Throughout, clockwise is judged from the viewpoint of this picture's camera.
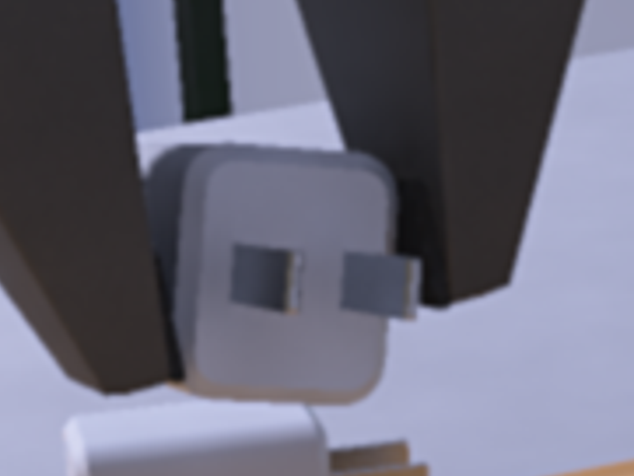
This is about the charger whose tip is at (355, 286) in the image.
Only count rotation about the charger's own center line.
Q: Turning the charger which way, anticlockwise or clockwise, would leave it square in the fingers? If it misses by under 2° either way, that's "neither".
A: Anticlockwise
